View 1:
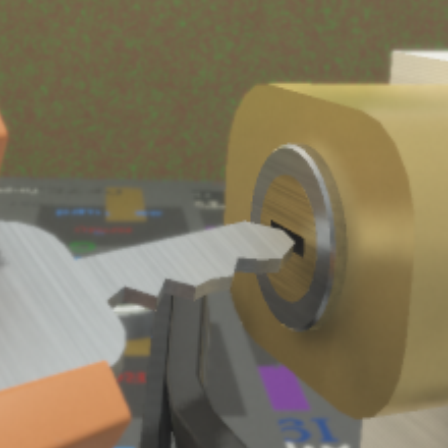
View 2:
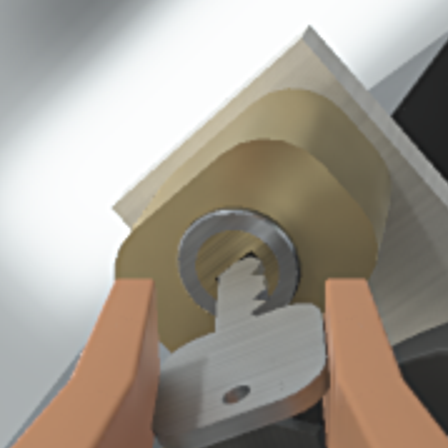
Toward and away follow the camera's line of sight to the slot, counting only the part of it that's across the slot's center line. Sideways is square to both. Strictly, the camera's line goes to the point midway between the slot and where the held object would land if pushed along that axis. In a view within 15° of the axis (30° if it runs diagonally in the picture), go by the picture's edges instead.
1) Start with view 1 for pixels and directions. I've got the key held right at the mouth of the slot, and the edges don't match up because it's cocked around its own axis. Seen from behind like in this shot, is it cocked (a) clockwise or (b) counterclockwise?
a
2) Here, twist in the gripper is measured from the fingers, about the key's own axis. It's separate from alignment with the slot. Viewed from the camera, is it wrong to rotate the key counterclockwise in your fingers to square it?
Yes
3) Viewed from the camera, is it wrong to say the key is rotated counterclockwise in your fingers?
No
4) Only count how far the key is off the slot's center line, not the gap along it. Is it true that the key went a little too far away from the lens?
No
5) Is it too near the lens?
Yes
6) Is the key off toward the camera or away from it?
toward
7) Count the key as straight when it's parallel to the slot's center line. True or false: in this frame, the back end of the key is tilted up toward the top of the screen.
False
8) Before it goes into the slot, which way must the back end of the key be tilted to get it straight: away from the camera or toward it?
The back end must be tilted 8° away from the camera.
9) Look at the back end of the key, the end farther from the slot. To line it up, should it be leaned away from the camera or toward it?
Away
